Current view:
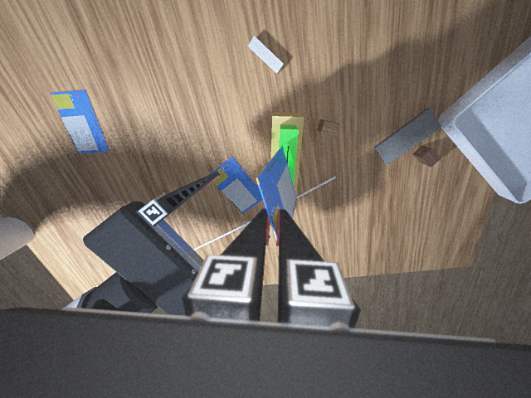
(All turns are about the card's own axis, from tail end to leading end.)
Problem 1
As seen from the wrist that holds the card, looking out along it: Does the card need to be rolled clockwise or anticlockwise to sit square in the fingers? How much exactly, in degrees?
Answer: 19° clockwise
